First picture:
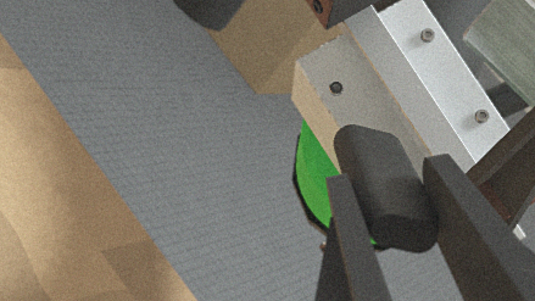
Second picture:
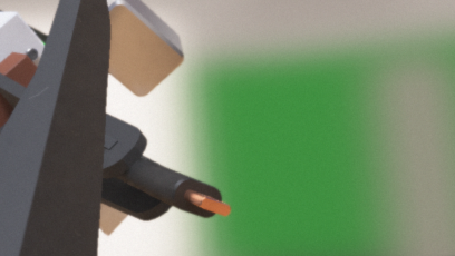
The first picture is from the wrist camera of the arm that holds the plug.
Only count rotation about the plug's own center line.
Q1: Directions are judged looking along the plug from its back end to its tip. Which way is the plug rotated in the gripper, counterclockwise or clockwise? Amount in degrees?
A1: clockwise, 26.0 degrees

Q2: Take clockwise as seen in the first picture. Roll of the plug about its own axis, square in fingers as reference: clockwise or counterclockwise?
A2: clockwise

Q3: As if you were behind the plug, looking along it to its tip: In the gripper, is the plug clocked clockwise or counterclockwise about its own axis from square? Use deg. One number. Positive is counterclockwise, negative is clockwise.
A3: -26.0
